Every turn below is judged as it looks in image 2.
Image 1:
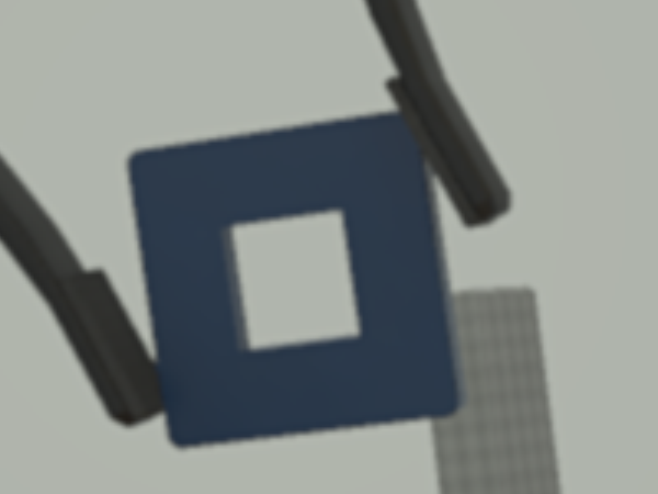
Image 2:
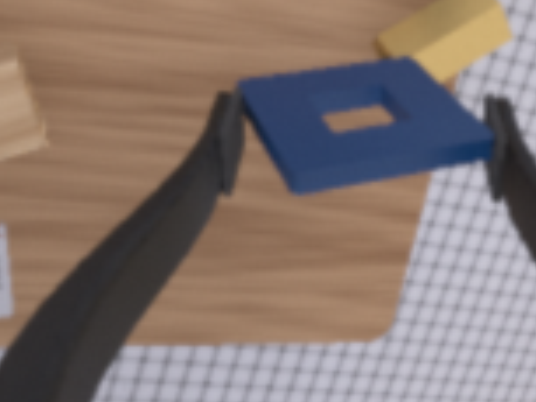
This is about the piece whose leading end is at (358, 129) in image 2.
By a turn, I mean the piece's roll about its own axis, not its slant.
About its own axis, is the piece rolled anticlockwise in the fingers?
Yes
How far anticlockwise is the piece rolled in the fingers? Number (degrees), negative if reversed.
+22
